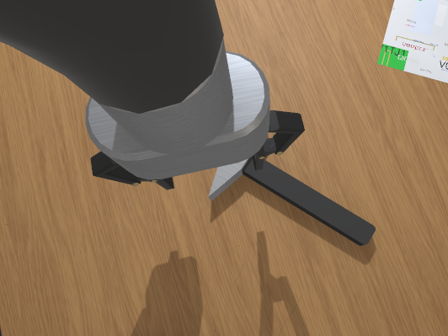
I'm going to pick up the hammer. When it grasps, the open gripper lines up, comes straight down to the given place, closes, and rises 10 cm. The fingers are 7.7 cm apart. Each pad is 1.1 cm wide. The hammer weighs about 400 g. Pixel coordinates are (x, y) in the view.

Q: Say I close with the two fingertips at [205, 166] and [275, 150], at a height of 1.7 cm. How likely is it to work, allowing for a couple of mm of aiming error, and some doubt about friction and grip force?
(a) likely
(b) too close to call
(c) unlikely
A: b
